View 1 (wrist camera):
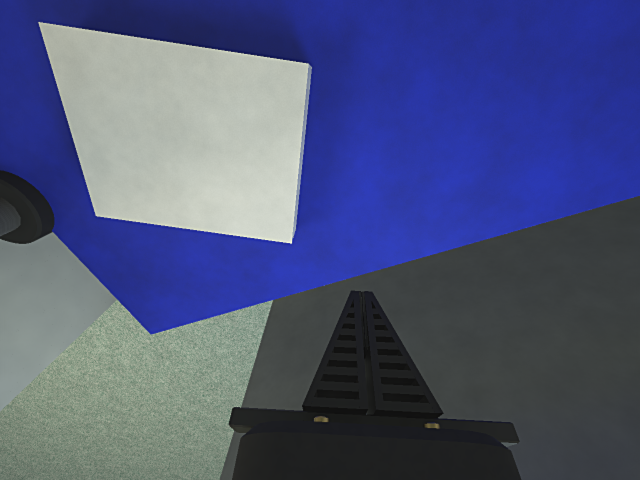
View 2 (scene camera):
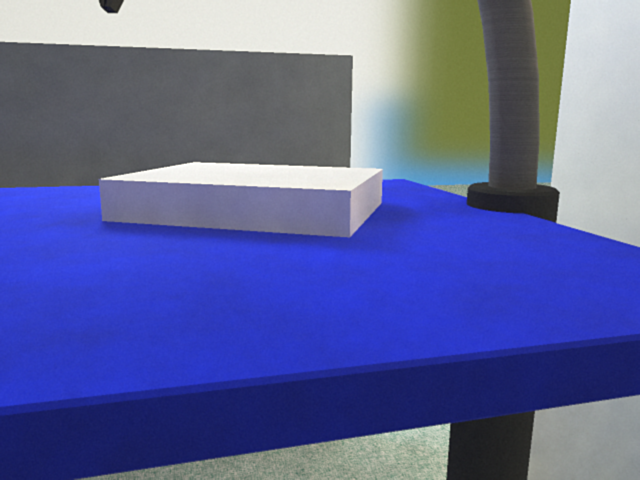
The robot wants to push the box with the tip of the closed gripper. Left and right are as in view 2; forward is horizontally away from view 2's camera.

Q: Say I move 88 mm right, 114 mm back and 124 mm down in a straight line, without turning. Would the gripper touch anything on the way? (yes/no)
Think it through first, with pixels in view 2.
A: Path of the gripper's tip: [109, 10] to [173, 144]
Height above the table: 189 mm to 66 mm
Nothing is in the way.
Answer: no
